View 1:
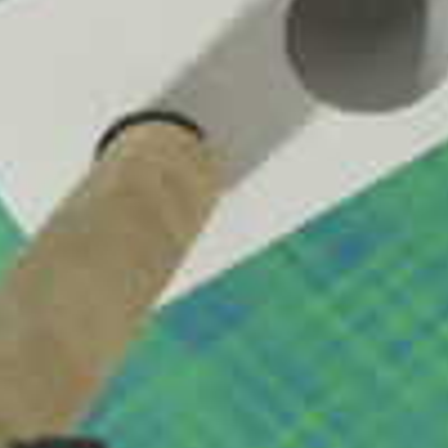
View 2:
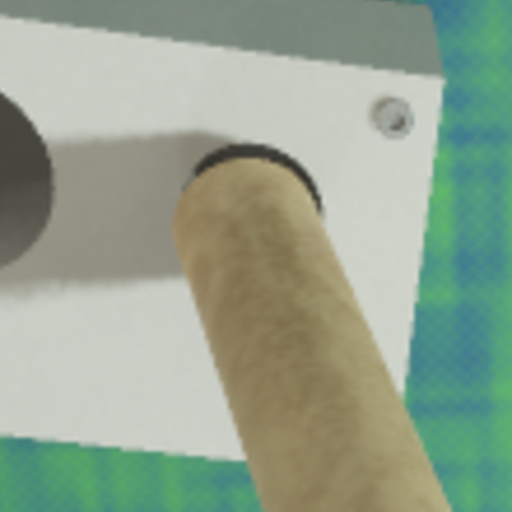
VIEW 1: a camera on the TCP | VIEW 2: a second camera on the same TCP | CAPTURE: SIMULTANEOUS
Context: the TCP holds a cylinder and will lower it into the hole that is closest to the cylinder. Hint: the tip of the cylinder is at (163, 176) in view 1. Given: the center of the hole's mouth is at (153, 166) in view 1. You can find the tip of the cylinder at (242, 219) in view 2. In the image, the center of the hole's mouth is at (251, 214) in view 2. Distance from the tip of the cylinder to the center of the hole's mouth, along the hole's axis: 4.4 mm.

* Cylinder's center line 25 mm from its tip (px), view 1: (115, 240)
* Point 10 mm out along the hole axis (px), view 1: (157, 191)
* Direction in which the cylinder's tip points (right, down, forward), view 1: [0.38, -0.30, 0.87]
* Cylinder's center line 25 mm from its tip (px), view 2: (283, 325)
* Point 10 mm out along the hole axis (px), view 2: (248, 239)
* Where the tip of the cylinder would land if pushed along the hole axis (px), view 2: (244, 209)
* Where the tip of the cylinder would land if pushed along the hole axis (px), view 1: (161, 165)
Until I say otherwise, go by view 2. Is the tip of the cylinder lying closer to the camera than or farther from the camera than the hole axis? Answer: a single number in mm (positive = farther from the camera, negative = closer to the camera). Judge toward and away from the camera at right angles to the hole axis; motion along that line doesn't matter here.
-0.5
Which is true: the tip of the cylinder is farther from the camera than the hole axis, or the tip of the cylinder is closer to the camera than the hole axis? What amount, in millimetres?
0.5 mm closer
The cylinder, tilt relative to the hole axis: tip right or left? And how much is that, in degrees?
15 deg left
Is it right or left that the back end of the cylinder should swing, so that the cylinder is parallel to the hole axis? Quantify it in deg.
15 deg left
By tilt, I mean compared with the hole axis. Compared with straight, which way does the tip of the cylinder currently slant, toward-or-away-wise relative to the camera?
Toward the camera
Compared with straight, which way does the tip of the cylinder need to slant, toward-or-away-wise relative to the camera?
Away from the camera
